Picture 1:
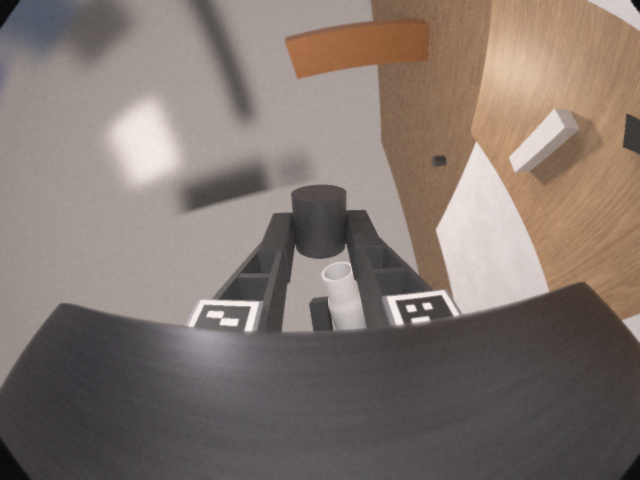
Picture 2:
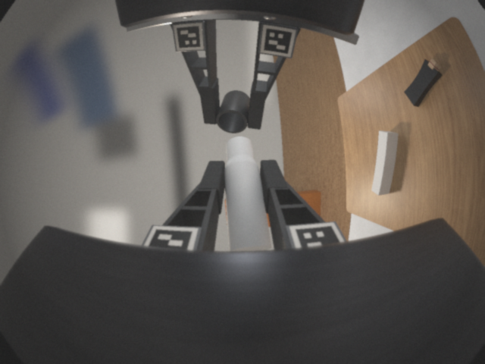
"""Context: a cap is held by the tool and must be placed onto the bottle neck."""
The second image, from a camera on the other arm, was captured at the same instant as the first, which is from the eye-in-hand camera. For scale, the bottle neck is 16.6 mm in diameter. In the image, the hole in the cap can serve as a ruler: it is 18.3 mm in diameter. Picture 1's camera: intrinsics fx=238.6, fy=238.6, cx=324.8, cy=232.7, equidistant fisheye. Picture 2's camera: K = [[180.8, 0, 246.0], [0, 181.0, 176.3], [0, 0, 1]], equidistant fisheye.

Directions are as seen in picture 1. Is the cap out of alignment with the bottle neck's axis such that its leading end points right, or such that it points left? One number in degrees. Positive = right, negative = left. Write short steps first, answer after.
Leading end at [320, 245]
20 mm back along its center line: [319, 203]
If it were straight, that would be at [308, 204]
The difference has a component of 10.5 px right
At about 2.43 px/mm, that's 10.5 / 2.43 = 4.3 mm
Its back end leans asin(4.3 / 20) = 12° that way, so its leading end points left
Answer: -12

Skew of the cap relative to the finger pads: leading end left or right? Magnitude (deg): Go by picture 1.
0°

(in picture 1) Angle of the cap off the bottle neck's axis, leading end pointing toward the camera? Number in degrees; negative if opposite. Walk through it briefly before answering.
Leading end at [320, 245]
20 mm back along its center line: [319, 203]
If it were straight, that would be at [308, 204]
The difference has a component of 0.8 px toward the camera
At about 0.73 px/mm, that's 0.8 / 0.73 = 1.1 mm
Its back end leans asin(1.1 / 20) = 3° that way, so its leading end points away from the camera
Answer: -3

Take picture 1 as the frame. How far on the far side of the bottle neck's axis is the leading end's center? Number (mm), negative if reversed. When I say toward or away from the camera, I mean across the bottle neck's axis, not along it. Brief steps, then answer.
Picture 1: leading end at [320, 245], bottle neck at [337, 271]
Picture 2: leading end at [231, 122], bottle neck at [238, 145]
Let g be the gap along the axis, d the offset away from picture 1's camera, and s the offset to the right in picture 1
s ≈ -4.2 mm
In picture 1 it looks 13.0 mm out along the axis: 0.82 g + 0.57 d + 0.01 s = 13.0
In picture 2 it looks 16.4 mm out along the axis: 0.74 g - 0.66 d - 0.13 s = 16.4
Solving: g = 18.3 mm, d = -3.5 mm
Answer: -3.5

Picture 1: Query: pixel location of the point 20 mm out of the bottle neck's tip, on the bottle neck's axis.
[327, 236]

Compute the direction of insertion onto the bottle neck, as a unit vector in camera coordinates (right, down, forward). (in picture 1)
[0.25, 0.87, 0.43]

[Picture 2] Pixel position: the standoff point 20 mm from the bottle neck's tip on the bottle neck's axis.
[236, 124]

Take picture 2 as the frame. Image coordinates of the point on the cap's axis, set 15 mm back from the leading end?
[235, 109]

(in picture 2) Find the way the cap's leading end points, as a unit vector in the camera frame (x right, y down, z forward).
[-0.12, 0.85, -0.51]

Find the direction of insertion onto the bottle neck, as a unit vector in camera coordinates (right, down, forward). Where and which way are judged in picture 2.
[0.10, 0.84, -0.53]

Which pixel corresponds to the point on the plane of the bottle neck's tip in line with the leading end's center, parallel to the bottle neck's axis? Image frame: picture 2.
[232, 141]

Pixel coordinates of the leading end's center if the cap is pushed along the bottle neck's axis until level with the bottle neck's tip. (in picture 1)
[330, 277]

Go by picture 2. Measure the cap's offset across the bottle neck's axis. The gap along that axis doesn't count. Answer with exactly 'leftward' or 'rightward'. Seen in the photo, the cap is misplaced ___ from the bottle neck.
leftward

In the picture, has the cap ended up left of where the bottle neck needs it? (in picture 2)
Yes
